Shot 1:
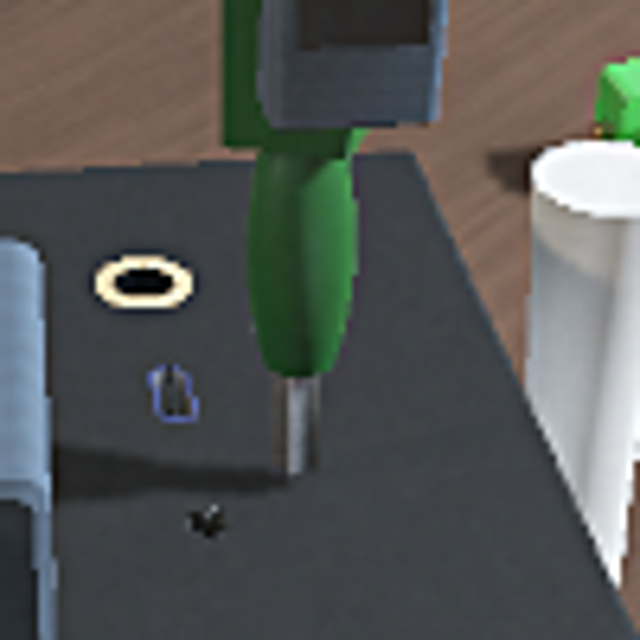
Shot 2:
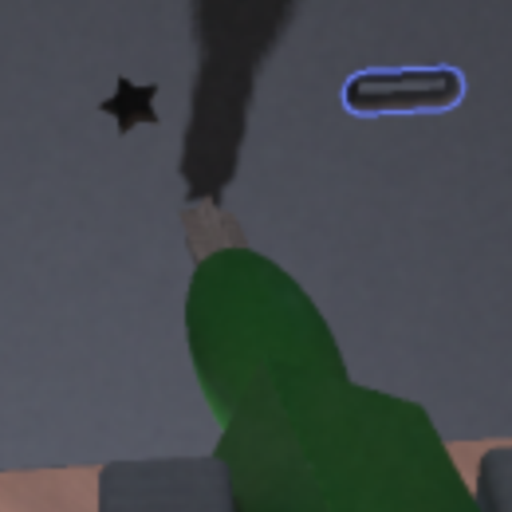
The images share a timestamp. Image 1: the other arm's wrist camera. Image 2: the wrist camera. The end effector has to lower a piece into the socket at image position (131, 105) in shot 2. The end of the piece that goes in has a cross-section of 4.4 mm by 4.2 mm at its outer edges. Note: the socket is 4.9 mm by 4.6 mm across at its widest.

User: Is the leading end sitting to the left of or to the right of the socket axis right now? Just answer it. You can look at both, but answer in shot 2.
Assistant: Right

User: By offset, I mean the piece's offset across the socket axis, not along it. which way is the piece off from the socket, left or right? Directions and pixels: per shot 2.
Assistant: right

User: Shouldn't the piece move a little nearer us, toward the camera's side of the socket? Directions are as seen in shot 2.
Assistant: Yes

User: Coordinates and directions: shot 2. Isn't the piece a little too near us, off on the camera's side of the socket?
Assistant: No

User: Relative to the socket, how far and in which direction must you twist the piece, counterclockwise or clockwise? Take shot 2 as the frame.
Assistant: Twist it 25° counterclockwise.
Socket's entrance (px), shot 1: [207, 523]
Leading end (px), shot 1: [297, 464]
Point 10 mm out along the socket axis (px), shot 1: [210, 427]
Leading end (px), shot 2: [204, 220]
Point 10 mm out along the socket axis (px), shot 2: [143, 164]
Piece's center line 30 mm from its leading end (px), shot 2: [297, 431]
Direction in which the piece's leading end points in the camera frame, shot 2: [-0.18, -0.60, 0.78]
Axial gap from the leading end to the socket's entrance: 1.8 mm
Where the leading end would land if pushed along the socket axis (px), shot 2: [201, 209]
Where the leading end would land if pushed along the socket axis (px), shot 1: [296, 481]
